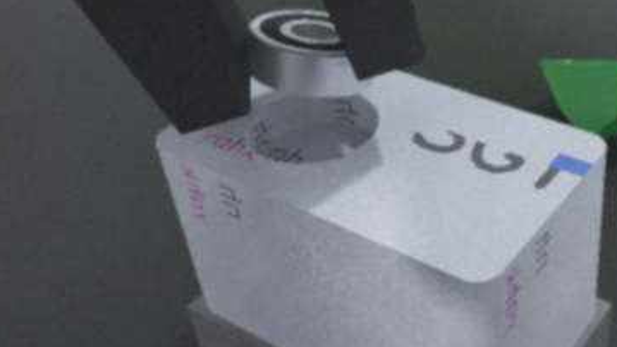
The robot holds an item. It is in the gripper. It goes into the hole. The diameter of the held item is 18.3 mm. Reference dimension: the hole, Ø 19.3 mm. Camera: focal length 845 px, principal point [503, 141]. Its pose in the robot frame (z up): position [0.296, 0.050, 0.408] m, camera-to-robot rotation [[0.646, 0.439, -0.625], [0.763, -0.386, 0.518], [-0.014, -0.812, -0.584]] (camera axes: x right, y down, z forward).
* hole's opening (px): [313, 124]
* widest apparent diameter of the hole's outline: 134 px
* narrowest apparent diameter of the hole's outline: 72 px
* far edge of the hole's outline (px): [307, 90]
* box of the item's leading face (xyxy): [246, 48, 373, 97]
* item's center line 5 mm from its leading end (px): [314, 39]
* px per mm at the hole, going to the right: 7.0
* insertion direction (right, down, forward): [0.01, 0.81, 0.58]
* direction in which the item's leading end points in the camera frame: [-0.18, 0.89, 0.42]
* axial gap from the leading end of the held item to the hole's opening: 5.9 mm
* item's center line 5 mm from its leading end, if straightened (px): [306, 41]
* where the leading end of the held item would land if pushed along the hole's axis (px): [317, 105]
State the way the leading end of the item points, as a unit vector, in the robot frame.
[0.01, -0.26, -0.97]
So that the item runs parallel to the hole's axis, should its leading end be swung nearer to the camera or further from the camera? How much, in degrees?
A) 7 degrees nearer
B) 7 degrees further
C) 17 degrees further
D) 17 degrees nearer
B
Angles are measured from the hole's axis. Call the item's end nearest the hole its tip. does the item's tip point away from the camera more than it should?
no
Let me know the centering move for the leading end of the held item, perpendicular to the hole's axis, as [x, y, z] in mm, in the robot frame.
[4.0, -3.0, 0.0]
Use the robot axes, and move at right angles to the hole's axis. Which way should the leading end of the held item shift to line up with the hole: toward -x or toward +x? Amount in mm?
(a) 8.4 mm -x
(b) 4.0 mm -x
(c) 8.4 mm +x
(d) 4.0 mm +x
d
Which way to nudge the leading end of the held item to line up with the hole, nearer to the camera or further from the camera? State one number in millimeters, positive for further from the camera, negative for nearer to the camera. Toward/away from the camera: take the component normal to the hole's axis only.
-4.9
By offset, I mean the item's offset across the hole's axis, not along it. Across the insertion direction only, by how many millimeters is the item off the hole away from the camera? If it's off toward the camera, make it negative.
+4.9 mm
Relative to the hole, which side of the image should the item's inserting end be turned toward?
Right
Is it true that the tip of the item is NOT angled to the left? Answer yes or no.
no
